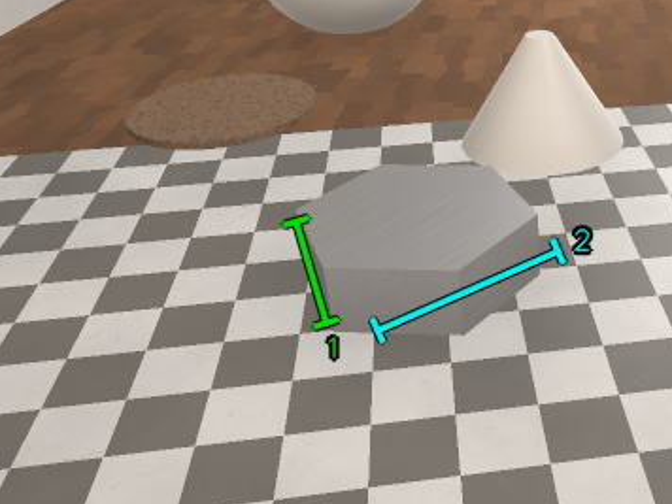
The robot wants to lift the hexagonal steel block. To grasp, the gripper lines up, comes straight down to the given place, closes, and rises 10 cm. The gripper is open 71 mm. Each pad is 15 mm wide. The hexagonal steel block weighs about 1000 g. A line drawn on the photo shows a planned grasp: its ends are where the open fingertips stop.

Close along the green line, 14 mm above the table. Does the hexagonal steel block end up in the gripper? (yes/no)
no
